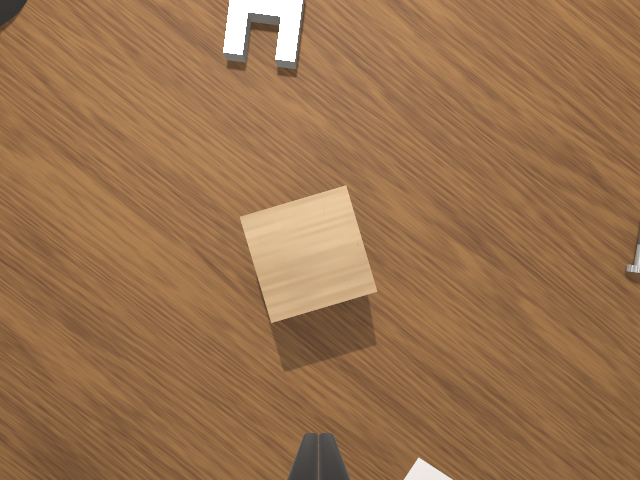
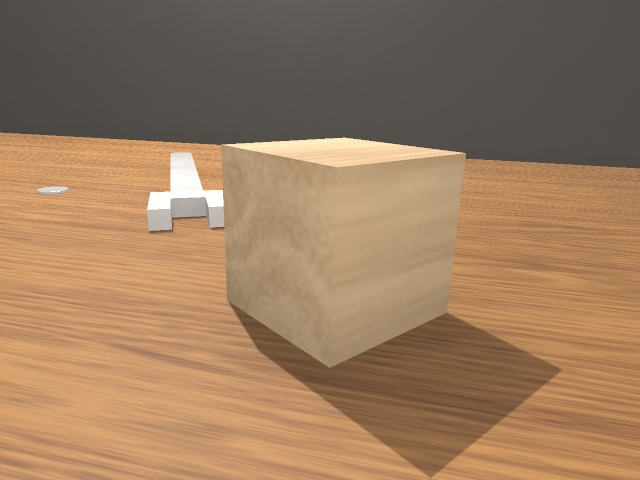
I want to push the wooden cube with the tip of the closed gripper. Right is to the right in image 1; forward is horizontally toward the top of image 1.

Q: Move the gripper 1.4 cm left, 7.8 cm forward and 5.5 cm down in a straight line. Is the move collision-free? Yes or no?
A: Yes
